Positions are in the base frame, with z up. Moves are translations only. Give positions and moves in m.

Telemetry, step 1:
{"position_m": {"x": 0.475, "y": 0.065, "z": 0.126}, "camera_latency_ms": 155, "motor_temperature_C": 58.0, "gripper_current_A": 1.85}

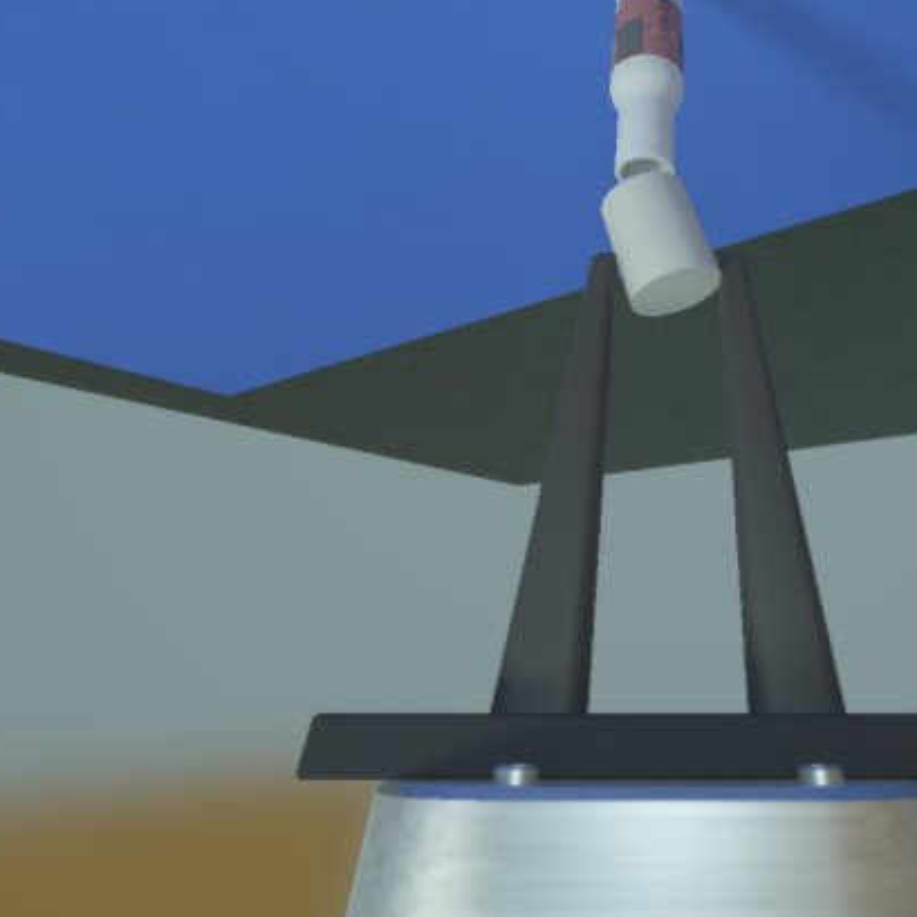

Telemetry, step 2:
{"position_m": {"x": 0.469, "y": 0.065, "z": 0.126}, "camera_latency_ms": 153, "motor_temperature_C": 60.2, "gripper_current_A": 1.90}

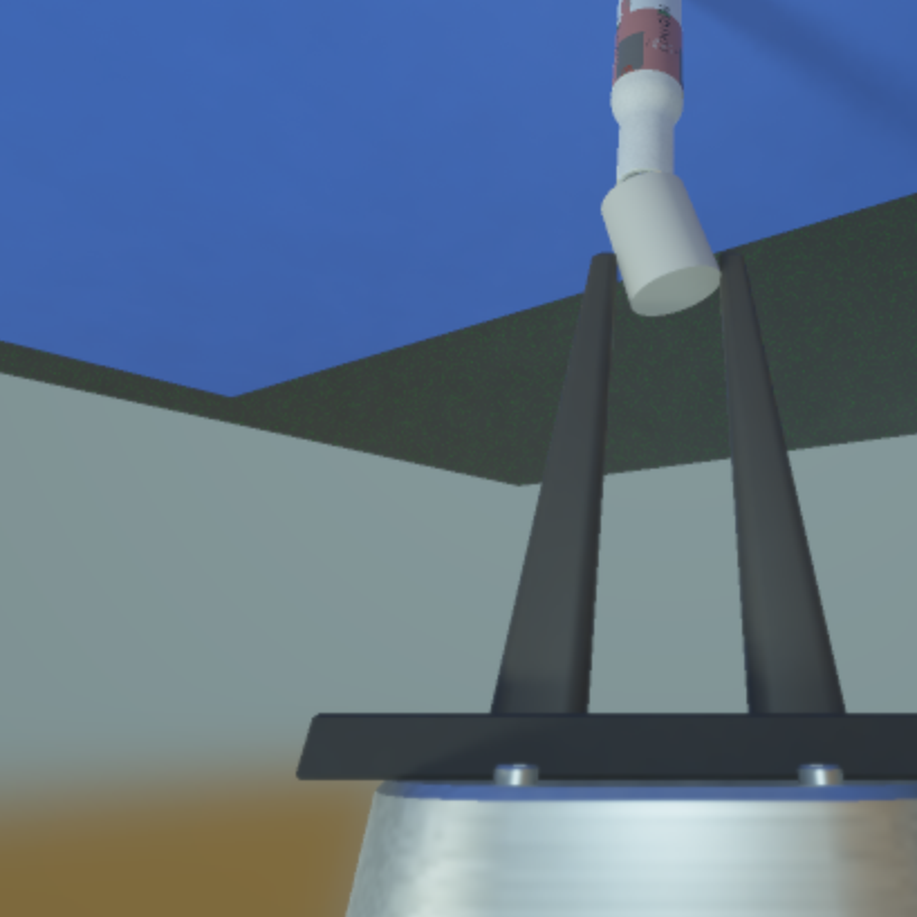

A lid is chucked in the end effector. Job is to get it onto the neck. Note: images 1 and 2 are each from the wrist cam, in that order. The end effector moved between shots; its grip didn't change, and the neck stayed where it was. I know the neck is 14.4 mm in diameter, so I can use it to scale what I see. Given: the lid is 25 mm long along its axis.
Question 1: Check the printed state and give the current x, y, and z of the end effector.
{"x": 0.469, "y": 0.065, "z": 0.126}
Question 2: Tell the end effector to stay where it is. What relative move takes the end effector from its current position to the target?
{"x": 0.000, "y": 0.000, "z": 0.000}
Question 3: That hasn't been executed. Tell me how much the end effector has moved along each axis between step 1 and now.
{"x": -0.006, "y": 0.000, "z": 0.000}
